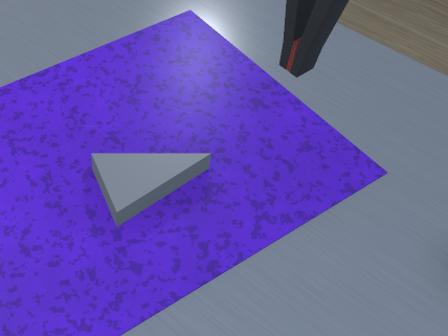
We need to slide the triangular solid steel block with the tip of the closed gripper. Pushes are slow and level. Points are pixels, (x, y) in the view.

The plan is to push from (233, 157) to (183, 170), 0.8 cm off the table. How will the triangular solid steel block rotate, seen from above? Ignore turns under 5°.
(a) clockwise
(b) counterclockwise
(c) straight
c
